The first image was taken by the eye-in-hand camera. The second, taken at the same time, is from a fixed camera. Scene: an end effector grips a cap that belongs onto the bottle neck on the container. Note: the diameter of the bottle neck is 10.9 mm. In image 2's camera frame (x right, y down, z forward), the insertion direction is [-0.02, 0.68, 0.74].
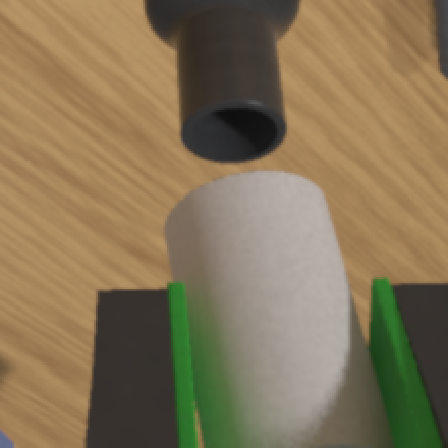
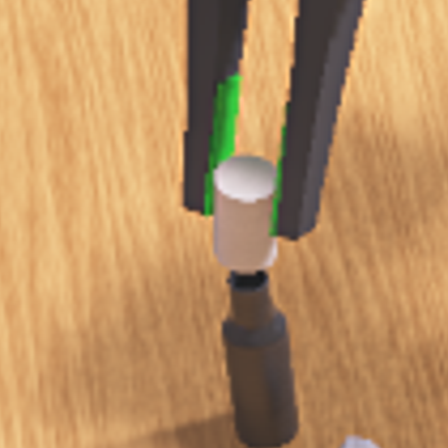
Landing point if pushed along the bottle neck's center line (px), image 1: [236, 133]

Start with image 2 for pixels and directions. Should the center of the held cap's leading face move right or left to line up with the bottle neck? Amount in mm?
0 mm

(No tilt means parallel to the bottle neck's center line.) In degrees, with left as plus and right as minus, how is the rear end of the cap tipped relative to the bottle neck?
-6°

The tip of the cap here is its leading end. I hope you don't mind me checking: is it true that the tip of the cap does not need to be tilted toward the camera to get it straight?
No

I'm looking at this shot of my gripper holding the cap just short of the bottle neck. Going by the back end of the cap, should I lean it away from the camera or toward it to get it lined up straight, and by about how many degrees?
Away from the camera, 4°
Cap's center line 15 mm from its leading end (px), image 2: [246, 209]
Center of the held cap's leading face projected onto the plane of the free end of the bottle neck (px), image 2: [249, 278]
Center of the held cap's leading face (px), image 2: [245, 250]
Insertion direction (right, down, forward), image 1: [-0.01, -0.72, 0.69]
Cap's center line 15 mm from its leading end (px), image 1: [277, 358]
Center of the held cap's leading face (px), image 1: [244, 216]
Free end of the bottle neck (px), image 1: [233, 134]
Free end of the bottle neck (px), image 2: [248, 278]
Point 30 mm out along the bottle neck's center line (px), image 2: [237, 192]
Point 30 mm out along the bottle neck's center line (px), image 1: [259, 414]

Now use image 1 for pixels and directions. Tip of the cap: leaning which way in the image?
Left

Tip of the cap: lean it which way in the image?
Right
